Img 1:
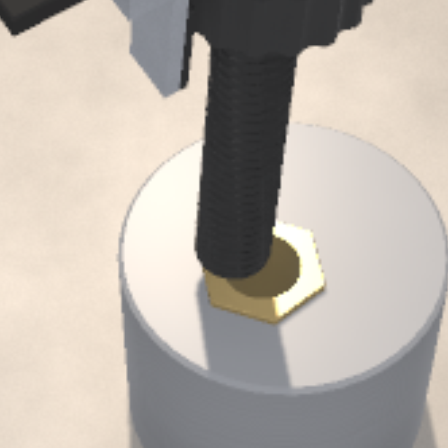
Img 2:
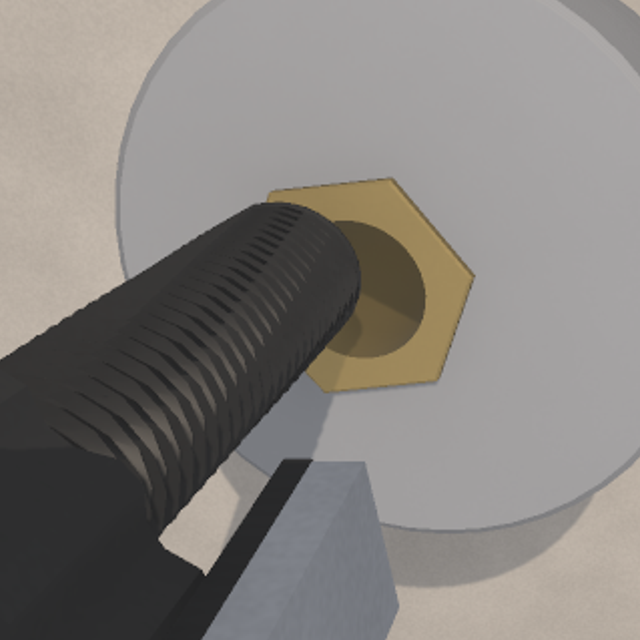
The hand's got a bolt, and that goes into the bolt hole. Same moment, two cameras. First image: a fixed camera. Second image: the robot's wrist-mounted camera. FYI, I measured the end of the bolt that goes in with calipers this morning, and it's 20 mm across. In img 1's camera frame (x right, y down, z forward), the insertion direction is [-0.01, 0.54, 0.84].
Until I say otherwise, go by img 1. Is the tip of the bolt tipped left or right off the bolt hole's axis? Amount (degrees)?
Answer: left, 3 deg
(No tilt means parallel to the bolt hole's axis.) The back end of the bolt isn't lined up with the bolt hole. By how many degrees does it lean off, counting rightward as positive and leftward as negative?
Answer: +3°
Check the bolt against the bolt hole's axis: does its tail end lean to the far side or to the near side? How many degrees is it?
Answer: far side, 1 deg
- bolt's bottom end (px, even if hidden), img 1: x=232, y=250
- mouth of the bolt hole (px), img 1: x=261, y=265
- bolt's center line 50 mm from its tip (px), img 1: x=246, y=123
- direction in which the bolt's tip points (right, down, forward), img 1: [-0.06, 0.56, 0.83]
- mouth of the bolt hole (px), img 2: x=355, y=291
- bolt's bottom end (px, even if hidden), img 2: x=291, y=270
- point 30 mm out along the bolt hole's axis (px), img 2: x=281, y=351
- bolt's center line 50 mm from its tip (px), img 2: x=147, y=393
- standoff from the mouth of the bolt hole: 6.5 mm
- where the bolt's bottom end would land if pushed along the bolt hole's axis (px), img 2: x=307, y=260
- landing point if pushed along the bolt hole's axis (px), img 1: x=232, y=264
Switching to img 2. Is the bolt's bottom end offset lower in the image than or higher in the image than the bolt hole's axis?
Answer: higher
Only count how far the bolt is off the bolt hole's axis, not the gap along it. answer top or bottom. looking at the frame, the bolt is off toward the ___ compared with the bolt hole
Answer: top
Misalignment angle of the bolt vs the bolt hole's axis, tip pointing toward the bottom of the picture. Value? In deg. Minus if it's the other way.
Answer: -1
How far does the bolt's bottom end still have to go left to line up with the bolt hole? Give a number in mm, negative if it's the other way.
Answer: -6.2
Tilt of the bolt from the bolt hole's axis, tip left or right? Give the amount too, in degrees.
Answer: left, 3 deg
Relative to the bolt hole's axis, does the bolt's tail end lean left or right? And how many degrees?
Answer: right, 3 deg
